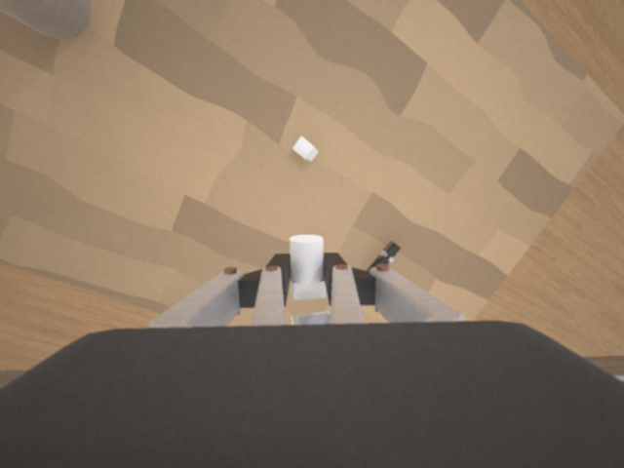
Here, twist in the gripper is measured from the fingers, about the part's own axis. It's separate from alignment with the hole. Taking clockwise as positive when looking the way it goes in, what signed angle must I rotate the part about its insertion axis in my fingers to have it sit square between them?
8°
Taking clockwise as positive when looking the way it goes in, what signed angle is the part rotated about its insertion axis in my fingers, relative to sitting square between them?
-8°
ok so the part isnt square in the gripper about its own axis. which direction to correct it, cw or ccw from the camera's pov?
cw
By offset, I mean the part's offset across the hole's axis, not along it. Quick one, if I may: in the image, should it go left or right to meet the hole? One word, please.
right
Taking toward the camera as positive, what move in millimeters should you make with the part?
8 mm
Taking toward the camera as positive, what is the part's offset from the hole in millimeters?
-8 mm
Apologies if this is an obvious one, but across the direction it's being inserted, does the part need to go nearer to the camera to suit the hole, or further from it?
nearer
